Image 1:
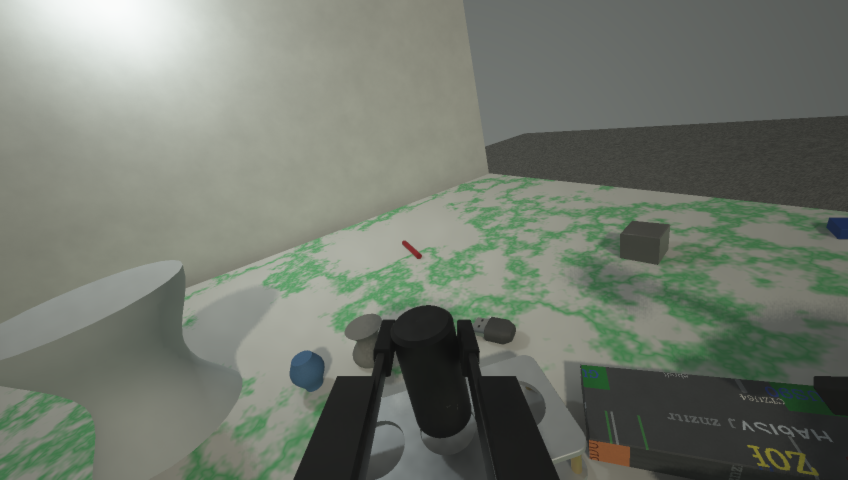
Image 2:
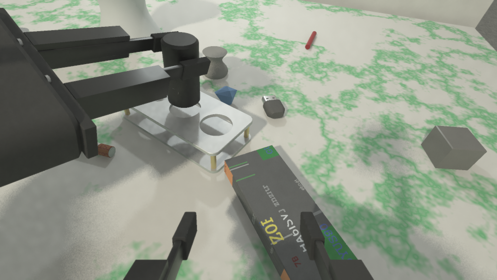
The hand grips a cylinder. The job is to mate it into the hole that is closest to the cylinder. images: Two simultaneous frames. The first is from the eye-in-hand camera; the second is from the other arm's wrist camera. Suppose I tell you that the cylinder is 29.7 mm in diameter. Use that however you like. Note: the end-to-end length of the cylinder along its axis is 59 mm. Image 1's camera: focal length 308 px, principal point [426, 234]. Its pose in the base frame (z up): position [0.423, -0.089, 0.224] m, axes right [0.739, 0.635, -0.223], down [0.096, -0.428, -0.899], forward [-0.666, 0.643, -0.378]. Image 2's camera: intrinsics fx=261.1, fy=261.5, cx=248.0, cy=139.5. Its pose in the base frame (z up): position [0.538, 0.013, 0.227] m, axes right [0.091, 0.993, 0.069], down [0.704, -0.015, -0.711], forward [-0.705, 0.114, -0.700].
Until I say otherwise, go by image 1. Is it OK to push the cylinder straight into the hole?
Yes. It's lined up and straight, so slide it straight in.

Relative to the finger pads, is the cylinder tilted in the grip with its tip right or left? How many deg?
12° right
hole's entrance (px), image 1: [447, 425]
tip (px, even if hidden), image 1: [444, 413]
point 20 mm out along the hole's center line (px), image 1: [439, 399]
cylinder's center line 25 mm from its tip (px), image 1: [435, 377]
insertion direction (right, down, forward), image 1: [0.22, 0.90, 0.38]
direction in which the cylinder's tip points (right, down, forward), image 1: [0.20, 0.92, 0.35]
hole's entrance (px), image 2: [185, 107]
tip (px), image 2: [184, 99]
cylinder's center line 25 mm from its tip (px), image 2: [182, 76]
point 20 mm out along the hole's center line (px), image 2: [183, 90]
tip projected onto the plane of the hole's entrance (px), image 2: [185, 107]
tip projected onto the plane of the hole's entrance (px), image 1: [447, 425]
